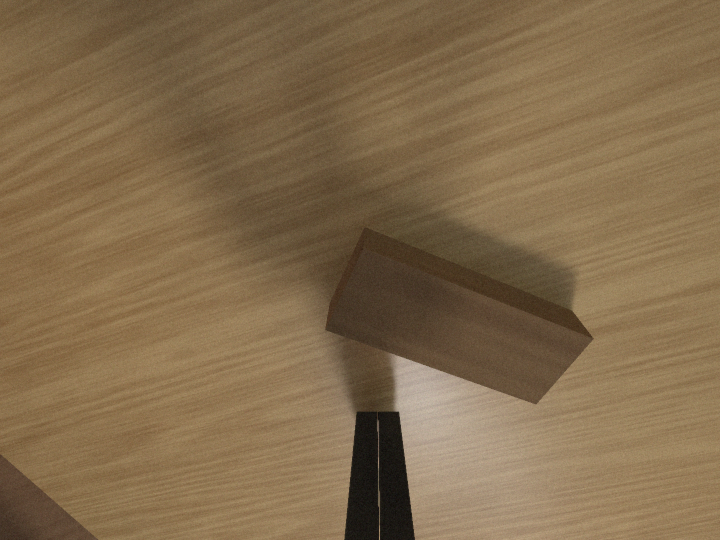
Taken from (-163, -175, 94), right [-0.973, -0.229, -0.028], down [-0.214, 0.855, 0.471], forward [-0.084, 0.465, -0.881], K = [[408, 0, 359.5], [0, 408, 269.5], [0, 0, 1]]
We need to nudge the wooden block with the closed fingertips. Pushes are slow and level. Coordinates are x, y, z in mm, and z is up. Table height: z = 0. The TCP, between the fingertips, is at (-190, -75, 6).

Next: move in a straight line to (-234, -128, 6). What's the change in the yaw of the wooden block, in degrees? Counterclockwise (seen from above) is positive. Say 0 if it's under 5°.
40

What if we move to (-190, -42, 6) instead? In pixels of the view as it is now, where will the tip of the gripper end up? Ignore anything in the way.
(353, 496)

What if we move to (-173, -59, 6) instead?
(314, 455)

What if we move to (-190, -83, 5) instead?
(384, 409)
